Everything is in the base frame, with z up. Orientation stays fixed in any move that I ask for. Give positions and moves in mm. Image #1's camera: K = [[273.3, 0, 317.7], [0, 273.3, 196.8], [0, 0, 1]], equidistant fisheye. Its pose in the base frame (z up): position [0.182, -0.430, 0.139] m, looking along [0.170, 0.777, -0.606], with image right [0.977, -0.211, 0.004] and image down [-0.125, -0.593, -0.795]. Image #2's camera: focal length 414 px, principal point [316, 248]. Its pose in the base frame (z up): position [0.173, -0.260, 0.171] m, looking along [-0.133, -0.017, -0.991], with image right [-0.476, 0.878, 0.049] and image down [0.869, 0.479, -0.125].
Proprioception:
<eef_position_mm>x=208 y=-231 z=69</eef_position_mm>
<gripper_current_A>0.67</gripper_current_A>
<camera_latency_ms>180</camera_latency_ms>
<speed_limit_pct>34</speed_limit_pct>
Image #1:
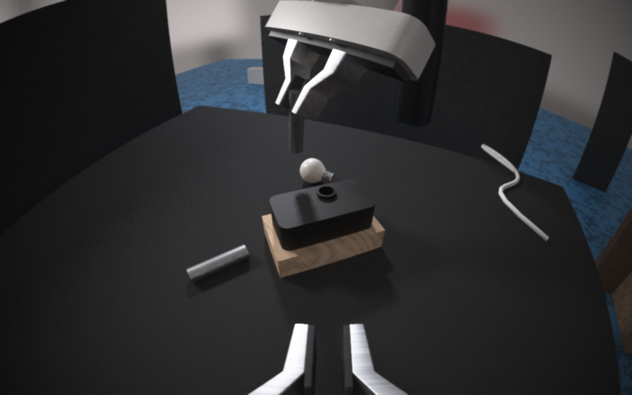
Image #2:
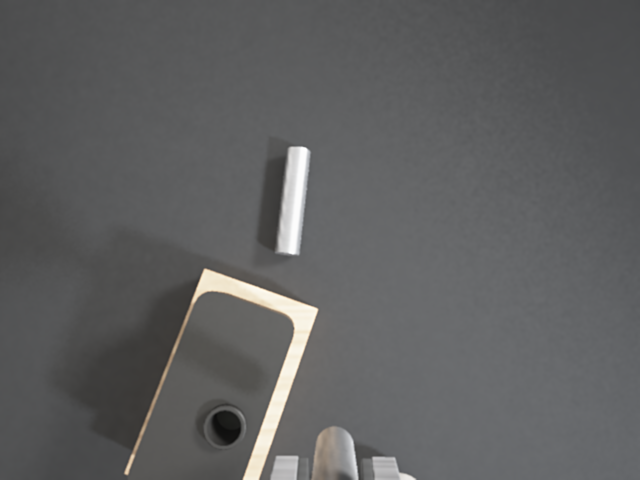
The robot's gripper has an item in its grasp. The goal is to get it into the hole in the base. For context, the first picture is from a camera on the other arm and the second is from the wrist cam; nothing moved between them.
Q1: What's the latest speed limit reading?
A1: 34%

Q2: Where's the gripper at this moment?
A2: x=208 y=-231 z=69
